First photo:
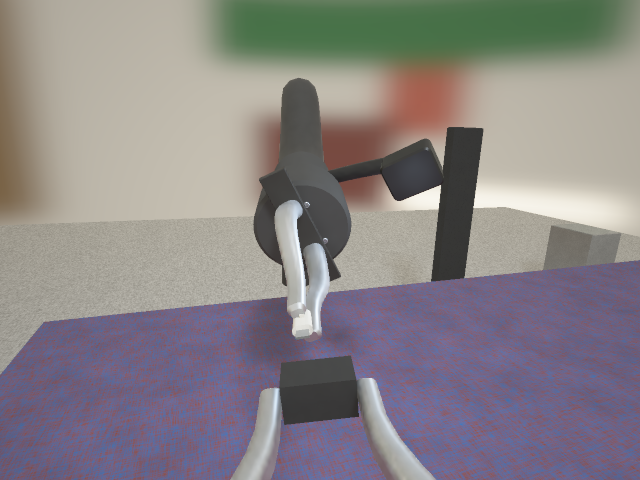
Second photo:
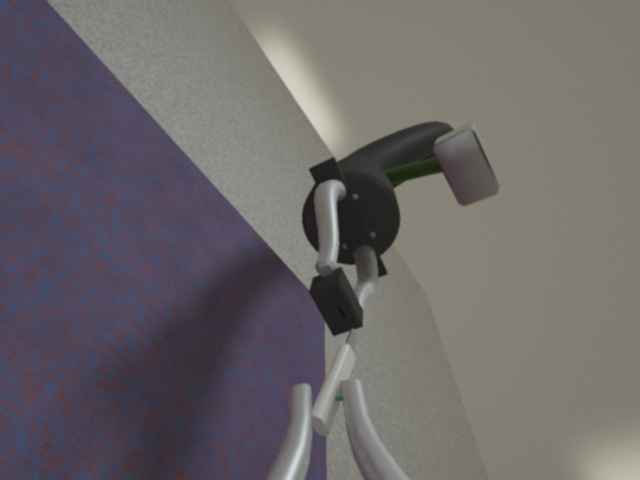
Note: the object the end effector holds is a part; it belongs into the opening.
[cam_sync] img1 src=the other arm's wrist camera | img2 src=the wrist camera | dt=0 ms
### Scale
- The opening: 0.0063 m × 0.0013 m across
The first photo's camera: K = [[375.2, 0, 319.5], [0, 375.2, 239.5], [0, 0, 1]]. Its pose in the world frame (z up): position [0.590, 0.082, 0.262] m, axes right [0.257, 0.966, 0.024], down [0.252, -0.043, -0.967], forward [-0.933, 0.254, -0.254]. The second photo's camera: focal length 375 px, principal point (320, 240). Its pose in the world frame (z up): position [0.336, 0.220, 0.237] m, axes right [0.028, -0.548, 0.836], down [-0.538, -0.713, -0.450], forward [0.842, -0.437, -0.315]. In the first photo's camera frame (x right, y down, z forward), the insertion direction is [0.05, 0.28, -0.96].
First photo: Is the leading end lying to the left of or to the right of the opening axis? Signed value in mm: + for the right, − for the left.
-4
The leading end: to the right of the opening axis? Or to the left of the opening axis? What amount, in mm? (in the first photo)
left, 4 mm
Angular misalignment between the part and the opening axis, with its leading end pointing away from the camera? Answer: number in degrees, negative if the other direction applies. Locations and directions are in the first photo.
-15
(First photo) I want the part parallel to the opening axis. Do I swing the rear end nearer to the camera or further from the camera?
nearer
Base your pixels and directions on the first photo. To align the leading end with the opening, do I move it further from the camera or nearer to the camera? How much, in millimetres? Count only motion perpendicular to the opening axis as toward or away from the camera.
further, 6 mm
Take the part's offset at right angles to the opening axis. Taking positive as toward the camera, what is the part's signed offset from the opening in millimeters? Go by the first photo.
+6 mm
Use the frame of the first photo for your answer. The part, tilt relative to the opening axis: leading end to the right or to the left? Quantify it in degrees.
0°
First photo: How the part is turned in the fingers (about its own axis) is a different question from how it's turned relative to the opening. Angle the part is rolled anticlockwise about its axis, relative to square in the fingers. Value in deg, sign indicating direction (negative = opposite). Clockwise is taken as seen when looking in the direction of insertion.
21
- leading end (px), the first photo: (302, 337)
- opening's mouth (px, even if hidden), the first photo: (312, 370)
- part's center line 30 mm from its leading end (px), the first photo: (302, 321)
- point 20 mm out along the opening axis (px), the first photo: (311, 342)
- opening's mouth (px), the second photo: (341, 312)
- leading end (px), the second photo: (354, 333)
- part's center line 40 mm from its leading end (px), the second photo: (324, 412)
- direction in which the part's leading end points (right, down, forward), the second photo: [0.34, -0.47, 0.81]
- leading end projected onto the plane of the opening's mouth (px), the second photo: (355, 314)
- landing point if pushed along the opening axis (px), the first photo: (302, 358)
